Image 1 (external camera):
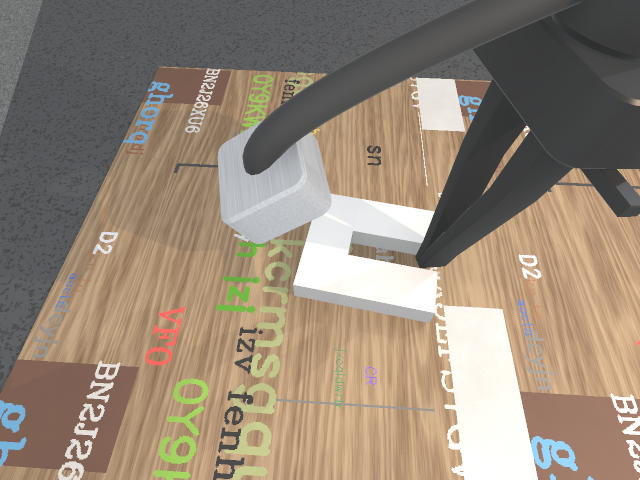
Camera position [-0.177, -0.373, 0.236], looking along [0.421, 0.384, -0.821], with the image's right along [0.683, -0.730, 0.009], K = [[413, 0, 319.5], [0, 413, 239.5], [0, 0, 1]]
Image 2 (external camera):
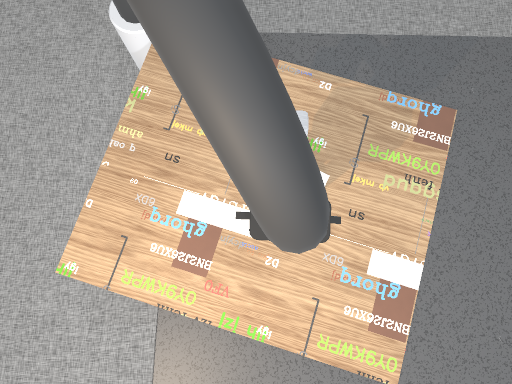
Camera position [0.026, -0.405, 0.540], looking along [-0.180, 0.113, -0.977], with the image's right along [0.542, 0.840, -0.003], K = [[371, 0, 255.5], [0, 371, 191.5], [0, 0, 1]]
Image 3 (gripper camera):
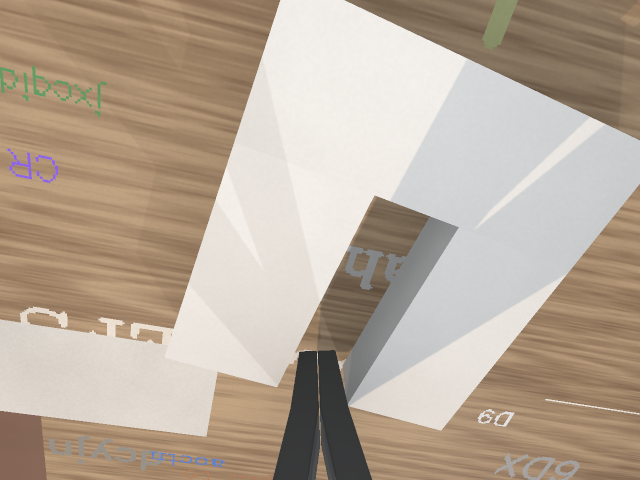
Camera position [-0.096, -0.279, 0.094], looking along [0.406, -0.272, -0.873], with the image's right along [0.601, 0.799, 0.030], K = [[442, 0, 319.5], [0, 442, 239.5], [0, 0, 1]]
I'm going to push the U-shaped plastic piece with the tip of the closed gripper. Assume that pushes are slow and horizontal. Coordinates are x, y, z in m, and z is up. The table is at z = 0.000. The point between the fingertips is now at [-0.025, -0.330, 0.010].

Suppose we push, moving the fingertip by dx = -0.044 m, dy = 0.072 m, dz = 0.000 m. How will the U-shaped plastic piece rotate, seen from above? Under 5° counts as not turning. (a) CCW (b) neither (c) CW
b

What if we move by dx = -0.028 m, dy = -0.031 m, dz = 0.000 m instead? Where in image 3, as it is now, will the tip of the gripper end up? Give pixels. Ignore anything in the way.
[156, 366]
